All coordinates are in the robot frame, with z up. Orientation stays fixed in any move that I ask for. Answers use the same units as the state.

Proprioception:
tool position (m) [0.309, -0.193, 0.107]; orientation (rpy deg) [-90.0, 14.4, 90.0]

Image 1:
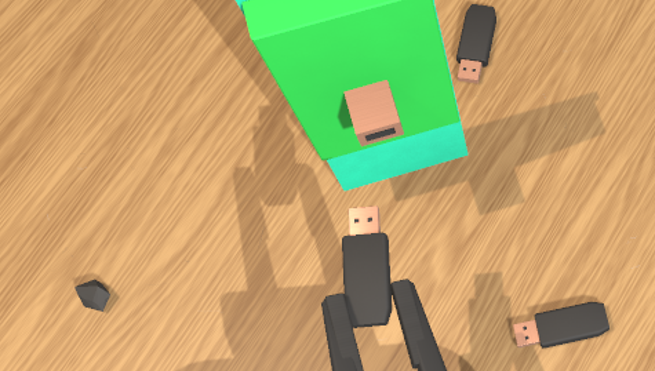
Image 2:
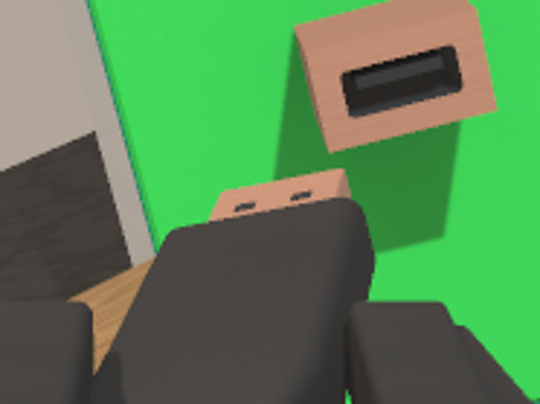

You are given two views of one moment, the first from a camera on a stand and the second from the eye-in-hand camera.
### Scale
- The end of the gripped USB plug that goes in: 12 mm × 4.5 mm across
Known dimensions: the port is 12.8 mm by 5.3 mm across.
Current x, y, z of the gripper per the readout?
[0.309, -0.193, 0.107]
